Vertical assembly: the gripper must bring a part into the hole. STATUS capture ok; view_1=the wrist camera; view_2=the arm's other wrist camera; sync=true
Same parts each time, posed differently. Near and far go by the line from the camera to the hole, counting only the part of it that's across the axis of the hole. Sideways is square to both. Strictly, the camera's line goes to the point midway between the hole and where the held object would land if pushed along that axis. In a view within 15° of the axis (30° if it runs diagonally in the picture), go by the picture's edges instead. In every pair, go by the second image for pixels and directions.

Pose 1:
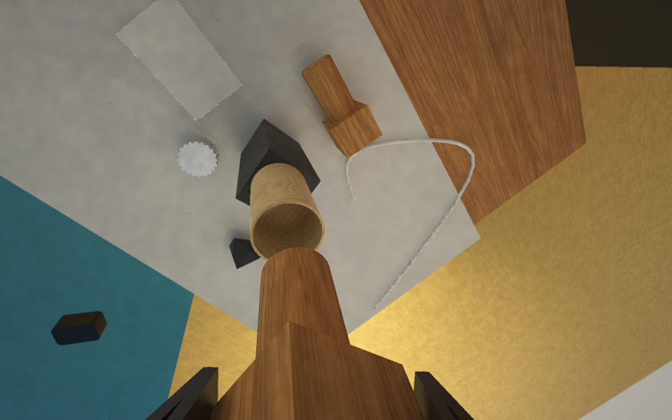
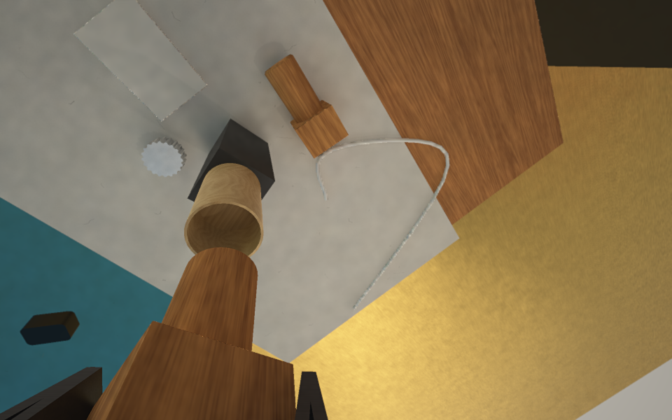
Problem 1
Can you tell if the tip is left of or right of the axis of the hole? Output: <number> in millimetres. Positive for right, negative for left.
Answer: 1.5
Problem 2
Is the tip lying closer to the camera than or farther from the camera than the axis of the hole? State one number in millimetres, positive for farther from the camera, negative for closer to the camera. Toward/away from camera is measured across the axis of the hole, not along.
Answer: 4.4
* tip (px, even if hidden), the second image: (222, 273)
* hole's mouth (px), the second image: (225, 234)
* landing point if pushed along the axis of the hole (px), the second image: (227, 242)

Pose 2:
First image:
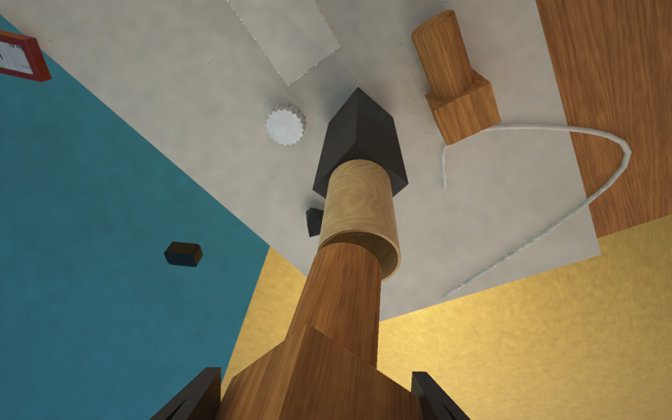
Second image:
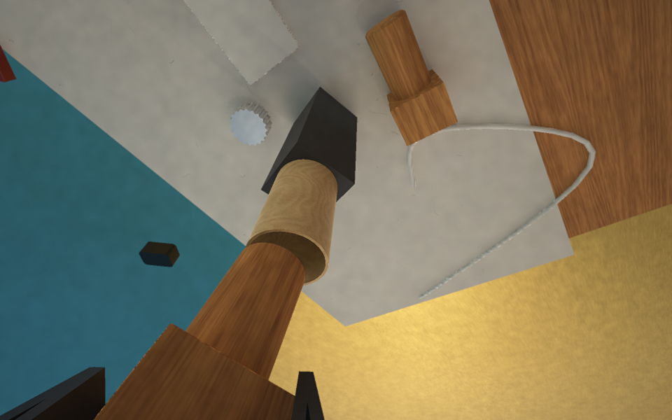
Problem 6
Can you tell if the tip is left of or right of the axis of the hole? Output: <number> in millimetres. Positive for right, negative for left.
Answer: -4.8
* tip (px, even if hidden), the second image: (273, 267)
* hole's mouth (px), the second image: (286, 260)
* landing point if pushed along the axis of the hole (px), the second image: (275, 258)

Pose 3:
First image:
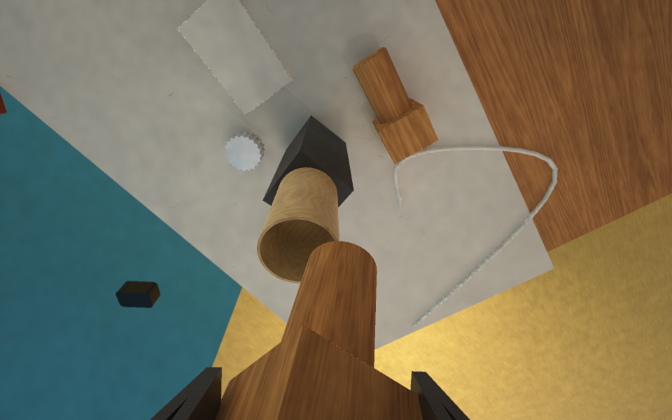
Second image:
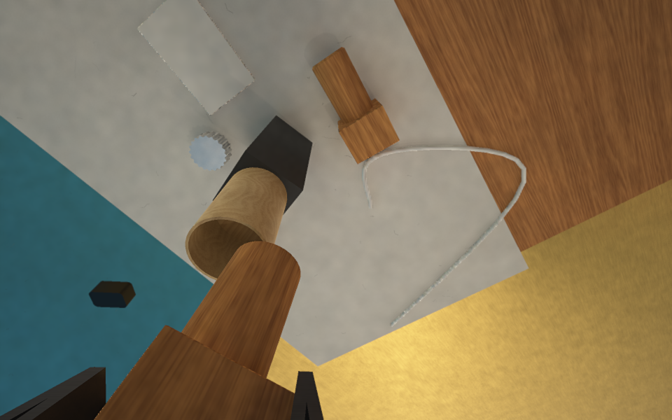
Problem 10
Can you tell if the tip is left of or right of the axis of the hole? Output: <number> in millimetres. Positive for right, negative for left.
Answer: 18.3
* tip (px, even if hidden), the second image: (268, 266)
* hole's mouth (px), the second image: (228, 252)
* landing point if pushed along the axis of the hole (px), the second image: (271, 254)

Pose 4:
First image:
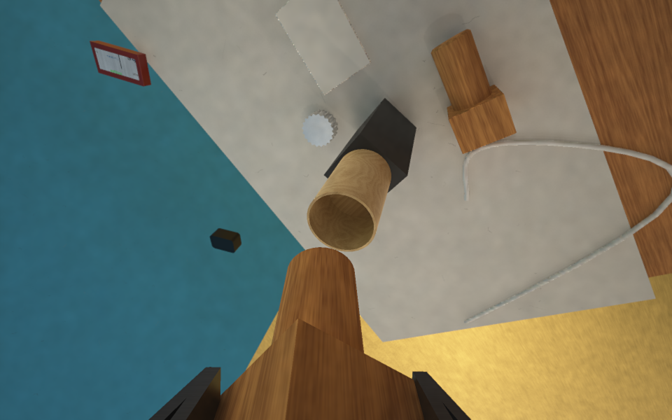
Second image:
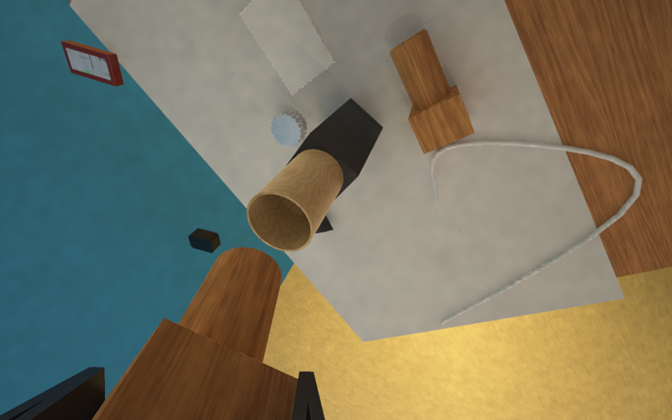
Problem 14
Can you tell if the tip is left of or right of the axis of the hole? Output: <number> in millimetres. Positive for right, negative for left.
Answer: 2.9
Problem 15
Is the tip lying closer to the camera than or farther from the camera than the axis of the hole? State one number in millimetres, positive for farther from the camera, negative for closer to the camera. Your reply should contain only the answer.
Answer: 4.2
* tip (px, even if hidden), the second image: (248, 273)
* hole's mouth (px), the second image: (279, 223)
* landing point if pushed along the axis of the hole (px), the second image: (280, 231)

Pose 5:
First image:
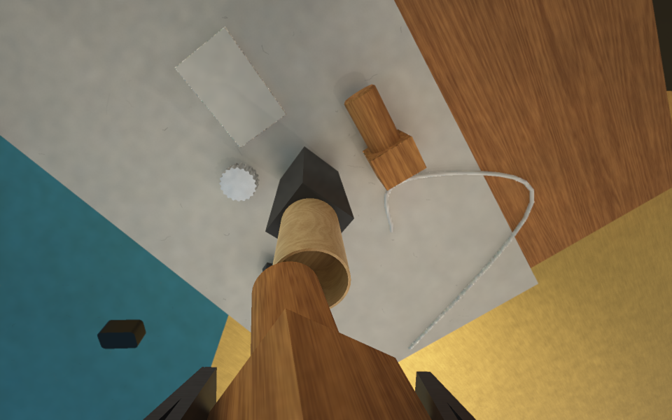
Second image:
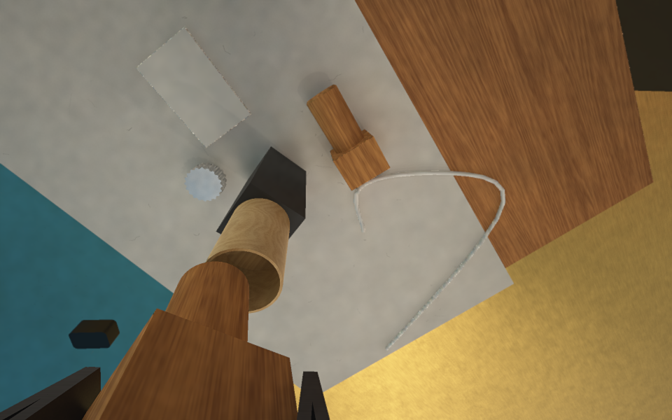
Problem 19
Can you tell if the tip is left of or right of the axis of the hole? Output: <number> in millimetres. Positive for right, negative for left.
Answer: -10.2
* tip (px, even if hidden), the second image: (214, 289)
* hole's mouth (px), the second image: (242, 282)
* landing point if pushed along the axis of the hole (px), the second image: (217, 283)

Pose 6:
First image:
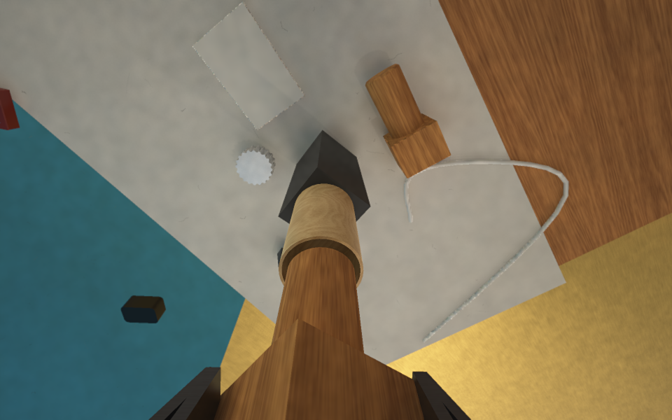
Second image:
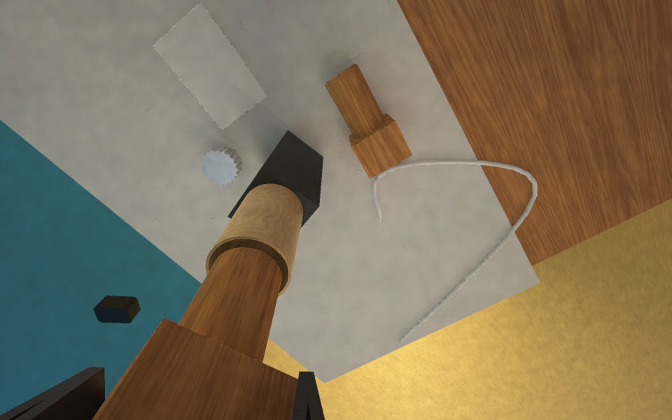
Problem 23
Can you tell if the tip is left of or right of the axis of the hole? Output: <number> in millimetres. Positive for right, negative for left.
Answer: 0.0
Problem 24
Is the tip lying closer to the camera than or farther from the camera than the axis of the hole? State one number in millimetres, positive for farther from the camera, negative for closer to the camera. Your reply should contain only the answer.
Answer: 0.0
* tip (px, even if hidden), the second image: (248, 273)
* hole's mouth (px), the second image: (248, 272)
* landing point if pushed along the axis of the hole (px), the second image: (248, 272)
